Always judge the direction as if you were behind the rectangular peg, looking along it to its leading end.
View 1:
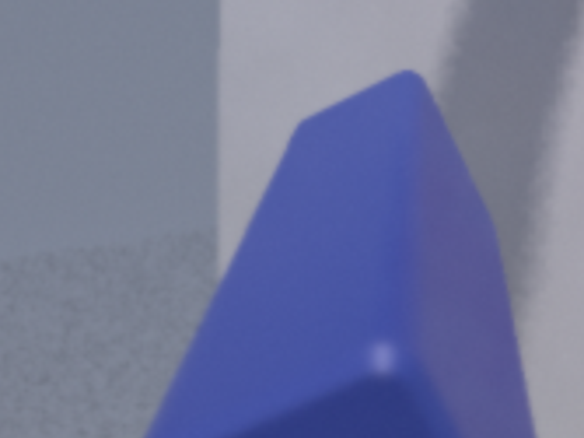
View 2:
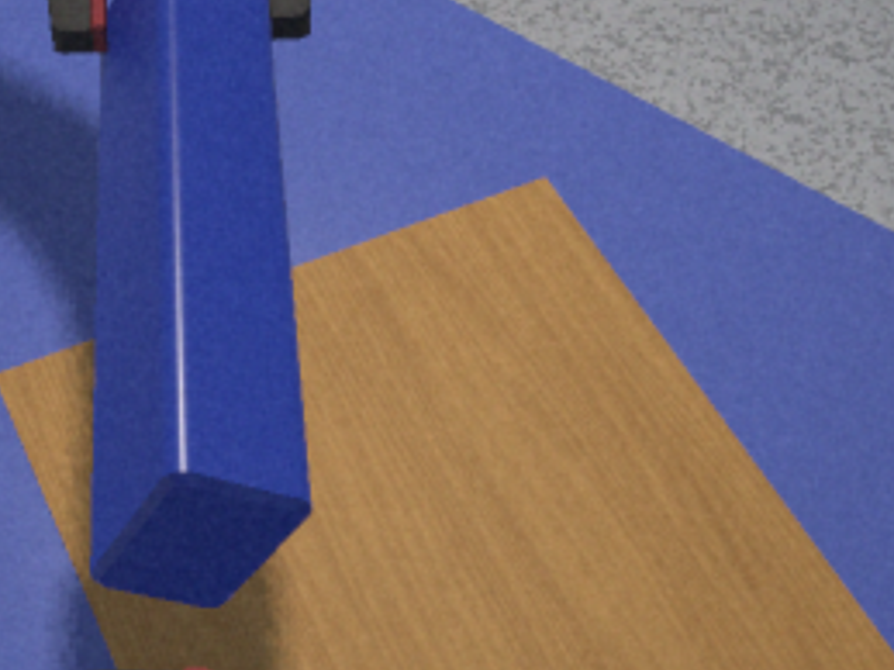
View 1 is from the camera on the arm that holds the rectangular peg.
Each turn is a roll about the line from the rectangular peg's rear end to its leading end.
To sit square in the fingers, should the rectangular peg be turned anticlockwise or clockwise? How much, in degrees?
28 degrees clockwise
